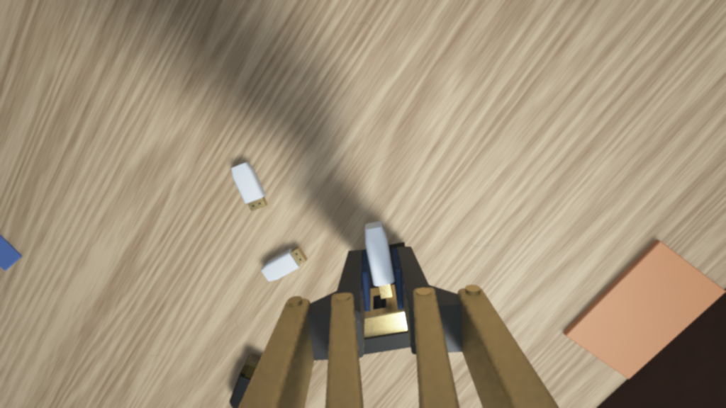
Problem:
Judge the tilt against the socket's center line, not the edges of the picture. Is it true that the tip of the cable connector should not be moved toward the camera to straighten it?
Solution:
Yes
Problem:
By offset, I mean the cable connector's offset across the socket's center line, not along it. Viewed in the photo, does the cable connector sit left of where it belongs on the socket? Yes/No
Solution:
No
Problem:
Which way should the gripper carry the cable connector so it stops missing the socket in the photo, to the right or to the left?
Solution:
It should carry it to the left.
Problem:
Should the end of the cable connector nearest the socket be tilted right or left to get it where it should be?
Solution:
right
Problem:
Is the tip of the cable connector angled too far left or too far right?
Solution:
Too far left
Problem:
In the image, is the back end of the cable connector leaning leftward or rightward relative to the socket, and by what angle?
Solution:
Rightward, 1.6°
